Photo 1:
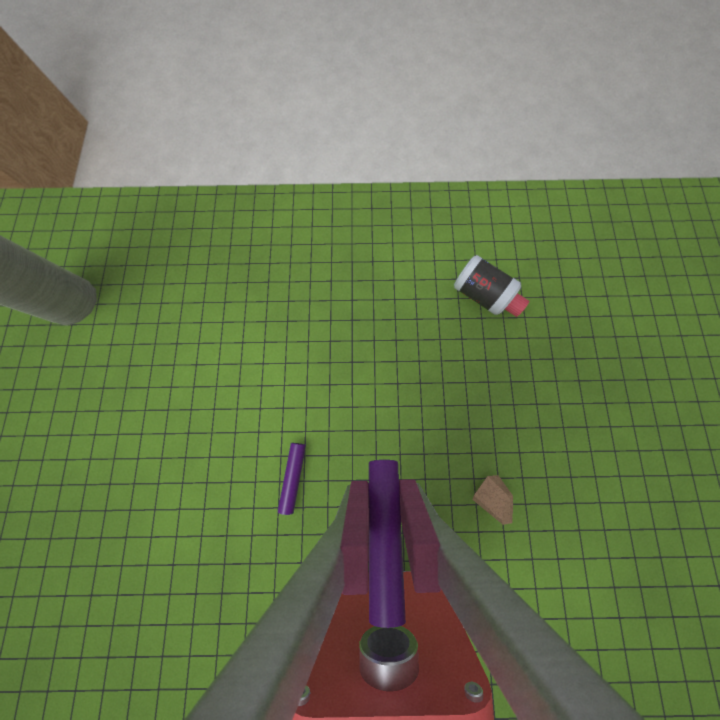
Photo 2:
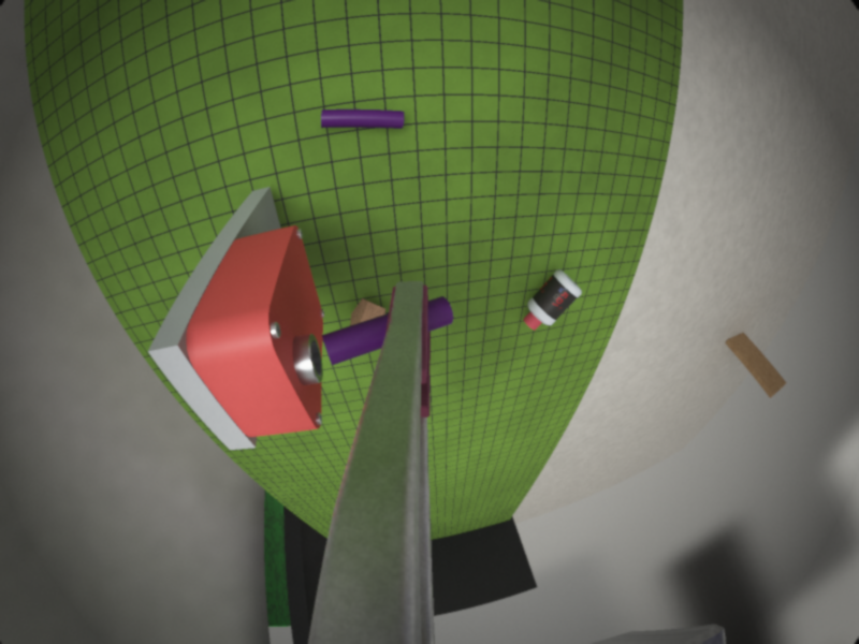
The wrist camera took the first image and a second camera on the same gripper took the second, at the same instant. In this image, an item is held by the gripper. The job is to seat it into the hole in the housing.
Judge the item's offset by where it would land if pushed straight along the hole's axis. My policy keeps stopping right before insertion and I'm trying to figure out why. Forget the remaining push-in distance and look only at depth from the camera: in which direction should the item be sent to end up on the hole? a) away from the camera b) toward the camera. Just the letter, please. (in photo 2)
b
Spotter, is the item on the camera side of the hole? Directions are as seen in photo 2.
No
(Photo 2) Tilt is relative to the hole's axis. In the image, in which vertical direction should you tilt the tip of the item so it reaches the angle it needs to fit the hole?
Up
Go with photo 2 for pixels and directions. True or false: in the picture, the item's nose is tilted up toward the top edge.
False
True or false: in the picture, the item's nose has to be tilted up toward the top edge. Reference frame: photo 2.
True
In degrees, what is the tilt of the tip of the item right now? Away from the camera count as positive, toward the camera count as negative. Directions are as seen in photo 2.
-10°
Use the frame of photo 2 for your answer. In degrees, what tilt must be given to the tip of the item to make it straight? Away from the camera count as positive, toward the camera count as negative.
+10°
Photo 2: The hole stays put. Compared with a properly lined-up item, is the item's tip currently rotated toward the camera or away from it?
The tip is rotated 10° toward the camera.
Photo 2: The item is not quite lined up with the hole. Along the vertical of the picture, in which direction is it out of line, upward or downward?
Upward
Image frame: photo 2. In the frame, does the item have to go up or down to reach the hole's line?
It has to go down in the frame.
